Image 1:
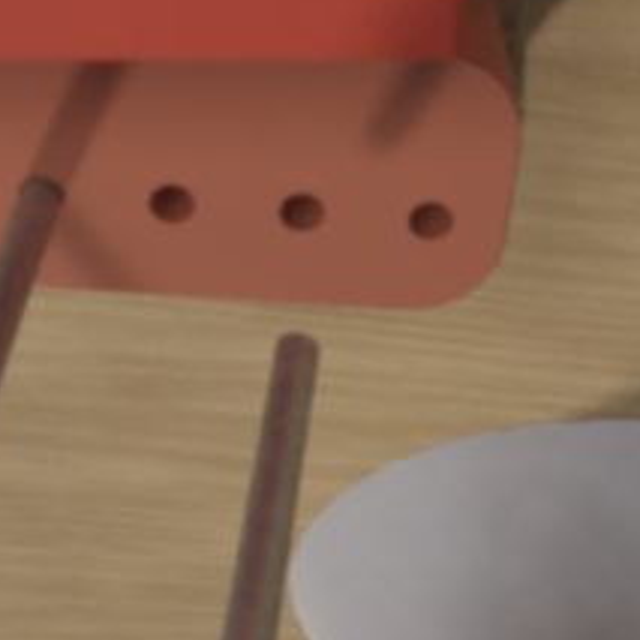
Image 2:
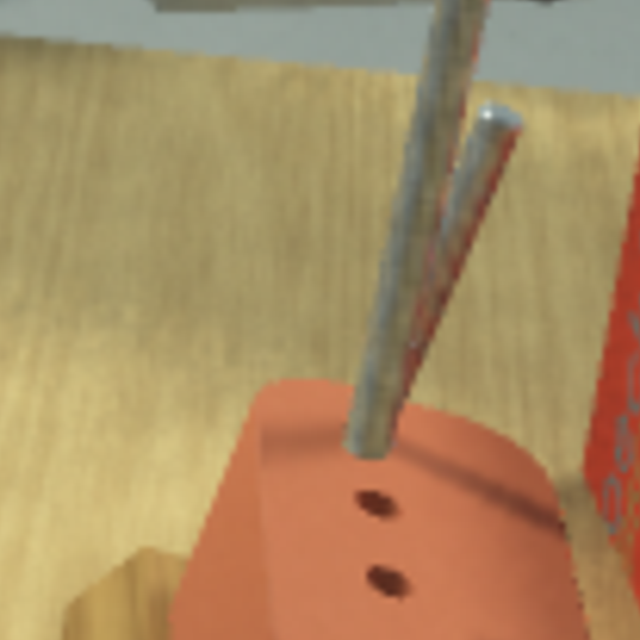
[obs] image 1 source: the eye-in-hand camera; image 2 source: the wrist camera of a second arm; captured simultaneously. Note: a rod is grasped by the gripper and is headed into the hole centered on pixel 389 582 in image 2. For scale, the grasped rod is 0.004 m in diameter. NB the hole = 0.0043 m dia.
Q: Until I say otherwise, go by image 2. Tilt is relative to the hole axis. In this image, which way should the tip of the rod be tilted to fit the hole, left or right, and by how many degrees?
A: Left, 10 degrees
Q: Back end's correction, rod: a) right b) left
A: a
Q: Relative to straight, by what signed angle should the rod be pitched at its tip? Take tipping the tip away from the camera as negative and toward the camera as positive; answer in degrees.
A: -2°
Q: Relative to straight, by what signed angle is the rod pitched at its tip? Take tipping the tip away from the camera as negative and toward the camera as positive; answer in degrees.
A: +2°
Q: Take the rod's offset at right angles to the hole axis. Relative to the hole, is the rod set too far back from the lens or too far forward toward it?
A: Too far forward toward the lens, 2.1 mm.
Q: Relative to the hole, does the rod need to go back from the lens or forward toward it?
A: Back from the lens, 2.1 mm.
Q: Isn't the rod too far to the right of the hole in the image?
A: No
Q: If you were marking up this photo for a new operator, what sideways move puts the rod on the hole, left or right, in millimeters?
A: Right, 5.9 mm
